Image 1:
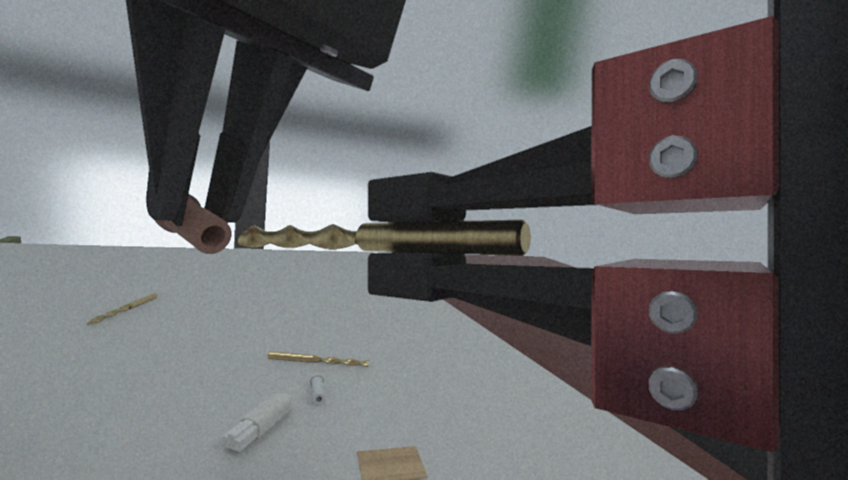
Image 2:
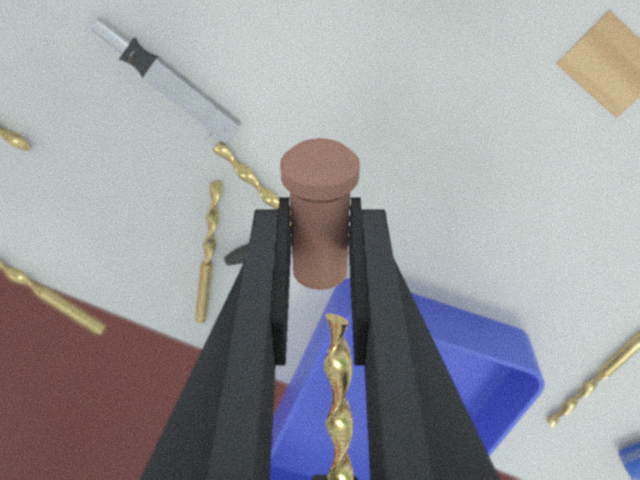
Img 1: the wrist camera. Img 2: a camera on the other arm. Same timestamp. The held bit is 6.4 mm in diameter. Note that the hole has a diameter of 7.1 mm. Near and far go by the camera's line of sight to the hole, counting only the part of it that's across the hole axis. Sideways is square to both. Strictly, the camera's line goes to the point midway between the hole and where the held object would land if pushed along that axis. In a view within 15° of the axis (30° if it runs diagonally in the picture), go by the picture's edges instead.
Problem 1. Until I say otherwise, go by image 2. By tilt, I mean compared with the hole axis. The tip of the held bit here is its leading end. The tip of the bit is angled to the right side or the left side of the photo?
It is angled to the left side.
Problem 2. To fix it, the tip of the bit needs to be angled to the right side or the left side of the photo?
It needs to be angled to the right side.
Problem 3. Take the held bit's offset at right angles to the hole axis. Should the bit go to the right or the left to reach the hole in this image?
The left
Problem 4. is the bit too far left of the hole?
no
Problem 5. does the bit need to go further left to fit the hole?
yes
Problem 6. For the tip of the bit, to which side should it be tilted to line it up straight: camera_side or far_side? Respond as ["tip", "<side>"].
["tip", "camera_side"]
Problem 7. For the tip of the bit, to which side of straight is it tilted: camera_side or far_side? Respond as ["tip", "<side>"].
["tip", "far_side"]
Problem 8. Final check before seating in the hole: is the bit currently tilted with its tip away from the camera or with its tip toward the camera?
It is tilted with its tip 19° away from the camera.
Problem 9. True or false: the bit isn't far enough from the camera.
True
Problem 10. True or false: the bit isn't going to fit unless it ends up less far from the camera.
False
